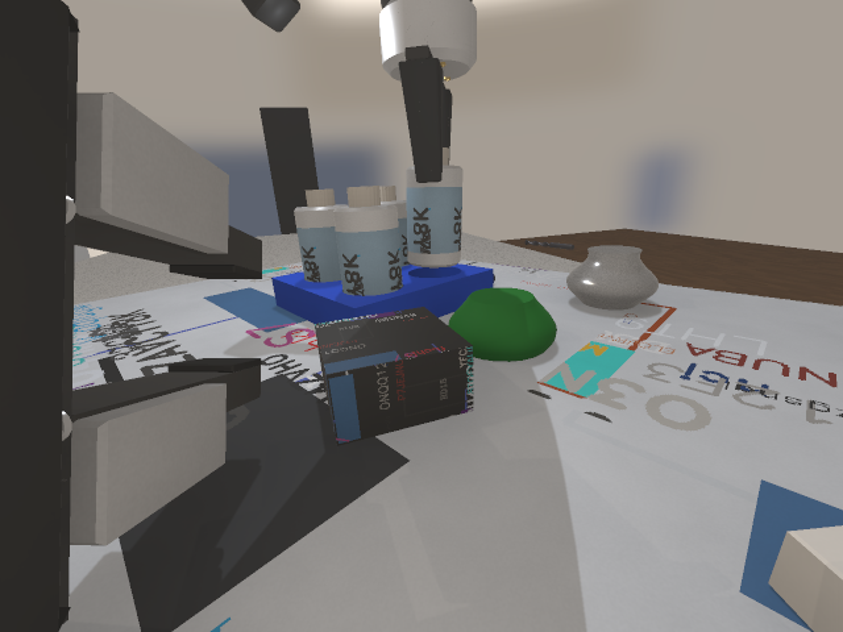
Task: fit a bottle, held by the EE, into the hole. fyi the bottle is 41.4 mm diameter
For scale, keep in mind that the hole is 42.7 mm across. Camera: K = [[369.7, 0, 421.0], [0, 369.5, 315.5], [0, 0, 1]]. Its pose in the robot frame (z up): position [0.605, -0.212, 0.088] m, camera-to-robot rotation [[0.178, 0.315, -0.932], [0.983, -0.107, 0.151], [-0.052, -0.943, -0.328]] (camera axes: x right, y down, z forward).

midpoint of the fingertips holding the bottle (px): (433, 182)

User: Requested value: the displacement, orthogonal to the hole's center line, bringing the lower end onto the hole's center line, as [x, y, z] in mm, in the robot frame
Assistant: [-1.2, 0.5, 0.0]
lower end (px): (434, 262)

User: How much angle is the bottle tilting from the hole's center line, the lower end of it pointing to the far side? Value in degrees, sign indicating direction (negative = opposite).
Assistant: -0.3

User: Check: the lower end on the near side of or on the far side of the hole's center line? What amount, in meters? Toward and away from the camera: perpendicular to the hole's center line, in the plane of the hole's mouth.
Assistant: Hard to tell from this view: somewhere between 0.006 m to the near side and 0.014 m to the far side. I'd look again from closer, or from another side.

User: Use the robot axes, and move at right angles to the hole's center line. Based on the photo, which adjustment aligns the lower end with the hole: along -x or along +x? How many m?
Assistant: Hard to tell from this view: probably between 0.006 m -x and 0.009 m +x. A closer look or another angle would help.
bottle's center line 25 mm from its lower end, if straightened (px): (432, 230)
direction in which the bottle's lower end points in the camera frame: [0.01, 0.95, 0.32]

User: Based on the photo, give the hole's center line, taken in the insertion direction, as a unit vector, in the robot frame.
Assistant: [0.00, 0.00, -1.00]
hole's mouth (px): (434, 271)
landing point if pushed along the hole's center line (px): (434, 272)

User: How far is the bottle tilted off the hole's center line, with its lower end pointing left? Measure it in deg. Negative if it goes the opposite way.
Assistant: 2.5
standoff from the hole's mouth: 0.007 m
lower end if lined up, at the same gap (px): (434, 262)

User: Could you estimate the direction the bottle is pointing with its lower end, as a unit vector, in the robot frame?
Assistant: [0.00, -0.04, -1.00]

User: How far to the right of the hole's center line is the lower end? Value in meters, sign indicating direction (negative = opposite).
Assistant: 0.000
